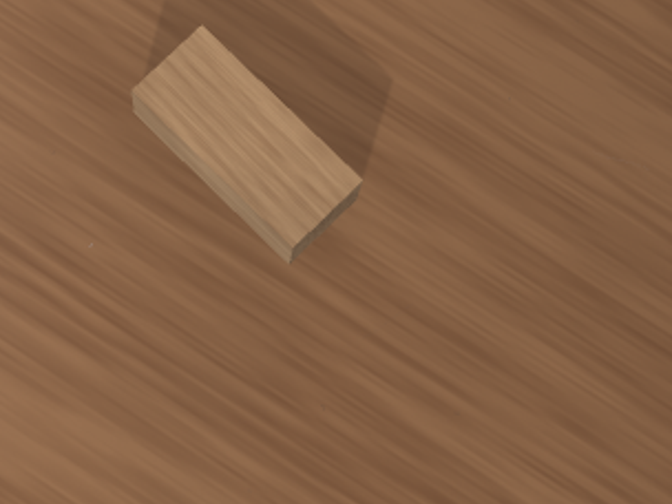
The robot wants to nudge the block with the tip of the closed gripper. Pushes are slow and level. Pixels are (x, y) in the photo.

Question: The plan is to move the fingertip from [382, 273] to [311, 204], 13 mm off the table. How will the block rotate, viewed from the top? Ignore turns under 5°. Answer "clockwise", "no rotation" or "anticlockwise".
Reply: no rotation
